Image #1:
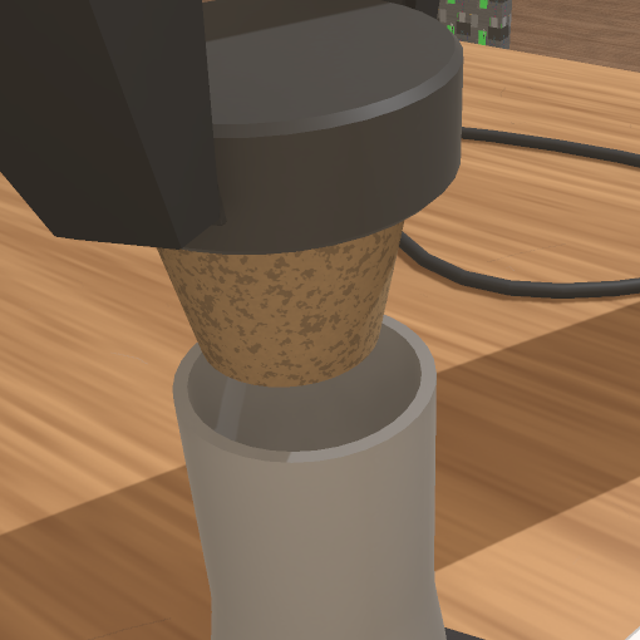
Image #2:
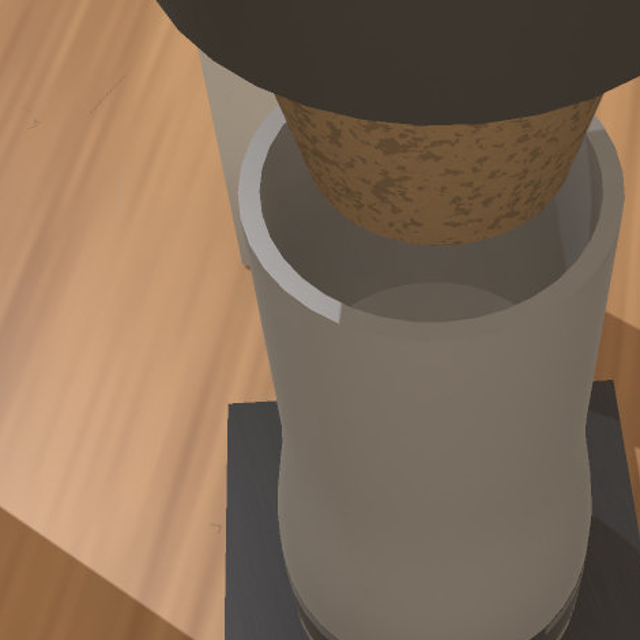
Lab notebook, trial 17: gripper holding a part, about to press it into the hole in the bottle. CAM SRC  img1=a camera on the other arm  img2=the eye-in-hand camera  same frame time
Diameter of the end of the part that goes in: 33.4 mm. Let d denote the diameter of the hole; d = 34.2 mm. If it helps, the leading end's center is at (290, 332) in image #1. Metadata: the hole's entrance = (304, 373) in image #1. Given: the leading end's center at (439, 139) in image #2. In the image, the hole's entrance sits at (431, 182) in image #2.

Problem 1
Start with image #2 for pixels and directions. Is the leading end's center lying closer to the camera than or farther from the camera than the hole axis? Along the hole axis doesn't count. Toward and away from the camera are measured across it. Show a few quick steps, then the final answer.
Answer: Image #2: leading end at (439, 139), hole at (431, 182)
Image #1: leading end at (290, 332), hole at (304, 373)
Let g be the gap along the axis, d the offset away from image #2's camera, and s the offset to the right in image #2
s ≈ 0.7 mm
In image #2 it looks 3.9 mm out along the axis: 0.66 g + 0.75 d = 3.9
In image #1 it looks 6.0 mm out along the axis: 0.8 g - 0.31 d - 0.51 s = 6.0
Solving: g = 7.4 mm, d = -1.3 mm
=> Closer
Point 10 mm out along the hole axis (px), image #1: (299, 316)
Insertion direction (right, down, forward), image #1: [0.05, 0.81, 0.59]
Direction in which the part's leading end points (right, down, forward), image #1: [0.05, 0.81, 0.59]
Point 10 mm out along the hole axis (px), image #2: (430, 110)
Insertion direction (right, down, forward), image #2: [-0.01, 0.54, 0.84]
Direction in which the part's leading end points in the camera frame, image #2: [-0.01, 0.54, 0.84]
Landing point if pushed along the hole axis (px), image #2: (439, 192)
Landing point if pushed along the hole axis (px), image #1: (294, 374)
